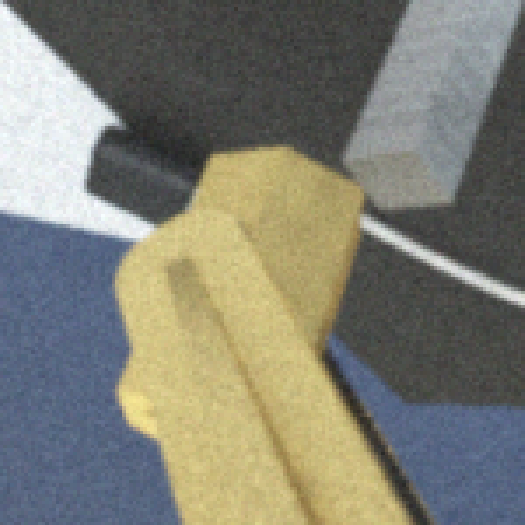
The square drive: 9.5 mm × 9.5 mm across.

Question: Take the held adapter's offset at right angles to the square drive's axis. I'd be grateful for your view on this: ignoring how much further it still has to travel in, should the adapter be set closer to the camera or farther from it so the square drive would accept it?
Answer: closer
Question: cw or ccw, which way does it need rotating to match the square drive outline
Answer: ccw
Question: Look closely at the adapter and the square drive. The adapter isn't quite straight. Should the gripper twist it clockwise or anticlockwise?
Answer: anticlockwise
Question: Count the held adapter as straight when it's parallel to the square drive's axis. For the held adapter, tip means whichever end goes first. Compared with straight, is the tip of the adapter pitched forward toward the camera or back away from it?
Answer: The tip is pitched forward toward the camera.
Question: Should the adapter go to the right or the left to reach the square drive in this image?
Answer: The right
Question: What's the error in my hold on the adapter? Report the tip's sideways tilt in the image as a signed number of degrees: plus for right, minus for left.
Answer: -3.8°
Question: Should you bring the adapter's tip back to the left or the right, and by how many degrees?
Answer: The right, 3.8°
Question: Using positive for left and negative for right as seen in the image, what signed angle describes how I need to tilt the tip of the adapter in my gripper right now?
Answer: -3.8°
